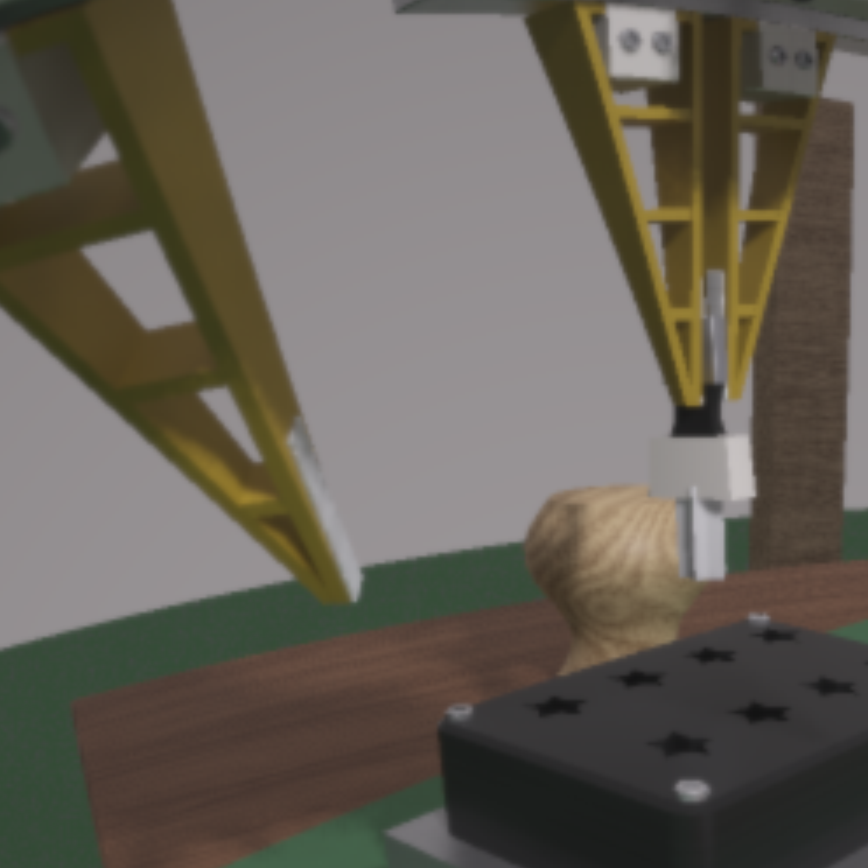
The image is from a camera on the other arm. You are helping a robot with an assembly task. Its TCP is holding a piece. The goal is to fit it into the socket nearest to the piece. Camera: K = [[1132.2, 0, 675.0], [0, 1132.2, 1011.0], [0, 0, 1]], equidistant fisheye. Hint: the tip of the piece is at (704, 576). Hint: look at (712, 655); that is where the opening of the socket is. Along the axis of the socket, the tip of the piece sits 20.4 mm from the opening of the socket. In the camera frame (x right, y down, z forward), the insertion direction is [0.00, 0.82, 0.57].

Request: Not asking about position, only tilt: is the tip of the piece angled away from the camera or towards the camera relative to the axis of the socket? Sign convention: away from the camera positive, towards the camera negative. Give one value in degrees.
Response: -3
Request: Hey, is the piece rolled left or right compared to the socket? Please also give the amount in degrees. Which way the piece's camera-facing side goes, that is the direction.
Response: Hard to tell from this view: probably between 16° left and 18° right. I'd look again from closer, or from another side.
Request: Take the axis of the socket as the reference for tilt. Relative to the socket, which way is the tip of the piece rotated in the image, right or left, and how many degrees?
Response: Right, 3 degrees
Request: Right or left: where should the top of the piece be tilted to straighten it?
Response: right
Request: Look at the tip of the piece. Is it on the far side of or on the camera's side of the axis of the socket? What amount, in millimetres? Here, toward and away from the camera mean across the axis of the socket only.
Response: Unclear from this view: probably between 9.0 mm to the camera's side and 4.0 mm to the far side. I'd look again from closer, or from another side.
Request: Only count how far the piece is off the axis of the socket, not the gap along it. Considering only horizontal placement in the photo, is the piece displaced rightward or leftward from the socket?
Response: It's displaced leftward.
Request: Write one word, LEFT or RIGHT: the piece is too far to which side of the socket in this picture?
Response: LEFT
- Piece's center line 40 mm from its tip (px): (697, 410)
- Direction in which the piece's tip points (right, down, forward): [0.05, 0.85, 0.52]
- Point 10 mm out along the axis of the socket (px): (712, 616)
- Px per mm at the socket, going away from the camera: 1.1
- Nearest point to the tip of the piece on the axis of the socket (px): (712, 575)
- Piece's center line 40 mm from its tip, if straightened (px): (705, 411)
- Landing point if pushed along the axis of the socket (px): (704, 657)
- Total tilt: 4°
